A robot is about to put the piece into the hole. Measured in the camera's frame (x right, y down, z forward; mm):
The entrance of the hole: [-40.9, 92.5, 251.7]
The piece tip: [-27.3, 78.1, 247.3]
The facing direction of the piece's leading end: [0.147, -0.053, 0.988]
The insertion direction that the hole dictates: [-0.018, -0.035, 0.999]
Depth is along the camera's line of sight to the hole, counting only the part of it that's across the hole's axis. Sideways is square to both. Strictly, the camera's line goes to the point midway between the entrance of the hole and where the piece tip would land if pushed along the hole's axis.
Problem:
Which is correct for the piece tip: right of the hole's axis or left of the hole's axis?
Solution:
Right

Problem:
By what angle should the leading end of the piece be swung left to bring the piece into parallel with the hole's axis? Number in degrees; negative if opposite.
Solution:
9

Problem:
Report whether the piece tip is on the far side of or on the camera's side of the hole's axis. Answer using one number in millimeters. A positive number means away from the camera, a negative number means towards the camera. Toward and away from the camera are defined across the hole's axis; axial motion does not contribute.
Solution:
-18.0

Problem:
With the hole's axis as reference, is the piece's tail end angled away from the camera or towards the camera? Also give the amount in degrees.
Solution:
Away, 4°
